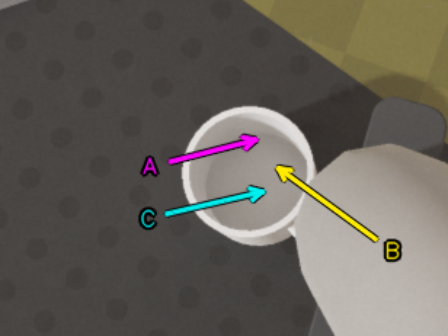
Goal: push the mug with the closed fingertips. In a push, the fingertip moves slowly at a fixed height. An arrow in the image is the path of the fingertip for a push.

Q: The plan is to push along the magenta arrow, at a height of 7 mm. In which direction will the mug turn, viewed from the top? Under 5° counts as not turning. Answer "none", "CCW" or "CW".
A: CW
